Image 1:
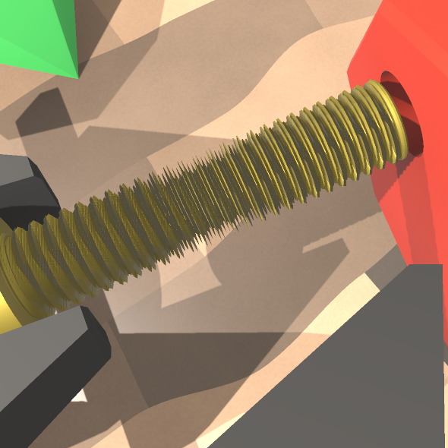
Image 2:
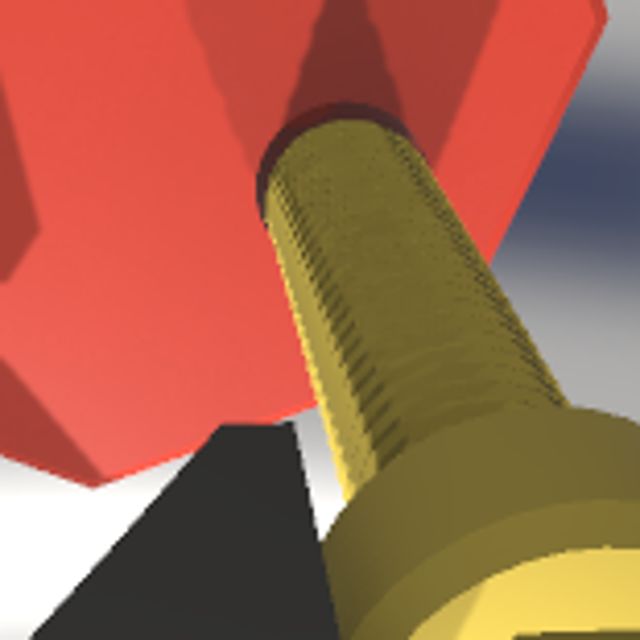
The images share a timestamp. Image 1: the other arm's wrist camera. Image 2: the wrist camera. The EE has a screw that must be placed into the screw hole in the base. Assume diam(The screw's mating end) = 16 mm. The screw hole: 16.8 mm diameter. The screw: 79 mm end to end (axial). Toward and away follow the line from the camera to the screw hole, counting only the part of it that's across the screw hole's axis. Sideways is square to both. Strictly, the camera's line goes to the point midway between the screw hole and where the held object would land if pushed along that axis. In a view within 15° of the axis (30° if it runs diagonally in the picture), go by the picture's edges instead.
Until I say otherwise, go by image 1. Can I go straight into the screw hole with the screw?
Yes. It's lined up and straight, so push it straight in.
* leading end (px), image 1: [389, 119]
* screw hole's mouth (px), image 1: [401, 114]
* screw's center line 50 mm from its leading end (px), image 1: [125, 232]
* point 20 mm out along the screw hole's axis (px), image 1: [300, 158]
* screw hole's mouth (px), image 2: [343, 187]
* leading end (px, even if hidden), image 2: [347, 197]
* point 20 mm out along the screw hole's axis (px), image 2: [378, 265]
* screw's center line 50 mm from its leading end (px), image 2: [457, 452]
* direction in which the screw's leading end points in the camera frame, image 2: [0.09, -0.41, 0.91]
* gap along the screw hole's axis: 2.4 mm
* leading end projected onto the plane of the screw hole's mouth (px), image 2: [343, 189]
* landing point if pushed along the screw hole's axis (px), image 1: [401, 114]
